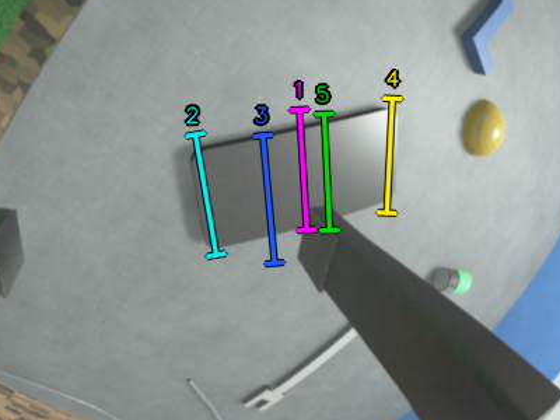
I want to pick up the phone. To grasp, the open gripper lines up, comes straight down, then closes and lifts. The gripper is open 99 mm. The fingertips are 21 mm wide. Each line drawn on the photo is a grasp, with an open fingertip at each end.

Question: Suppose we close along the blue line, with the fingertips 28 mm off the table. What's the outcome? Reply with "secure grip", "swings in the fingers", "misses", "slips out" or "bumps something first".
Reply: misses
